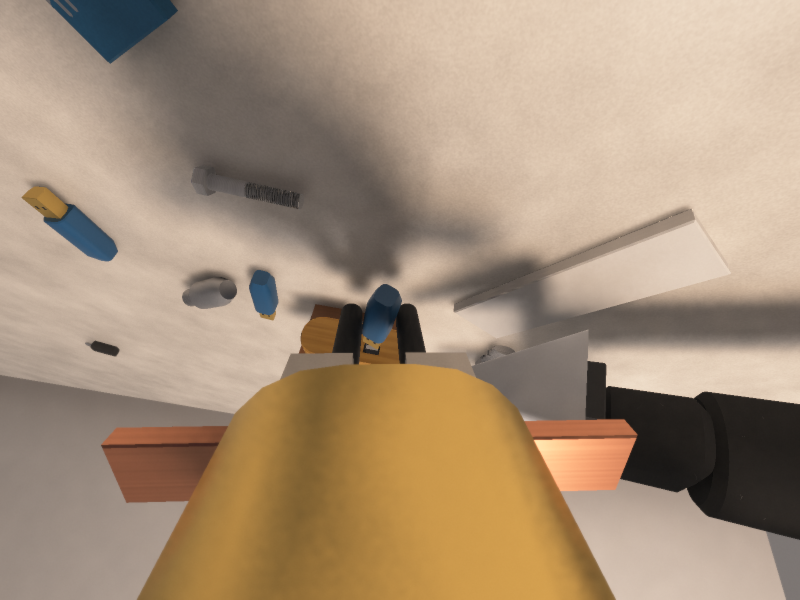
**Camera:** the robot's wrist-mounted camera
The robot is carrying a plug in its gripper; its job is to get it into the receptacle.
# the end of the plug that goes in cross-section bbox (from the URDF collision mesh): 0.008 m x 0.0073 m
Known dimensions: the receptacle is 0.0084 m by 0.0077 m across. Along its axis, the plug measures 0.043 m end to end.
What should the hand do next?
Swing the plug's back end 7 degrees left, pivoting on its tip. Roll it 18 degrees counterclockwise, as seen from its back end. Shift the plug 1.0 mm left and 3.3 mm away from the camera. Then slide it straight in.
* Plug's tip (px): [373, 339]
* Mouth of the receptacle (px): [372, 347]
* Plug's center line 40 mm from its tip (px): [385, 298]
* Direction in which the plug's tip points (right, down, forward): [-0.17, 0.47, 0.87]
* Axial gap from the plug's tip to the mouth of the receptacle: 16.9 mm
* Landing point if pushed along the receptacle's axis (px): [374, 353]
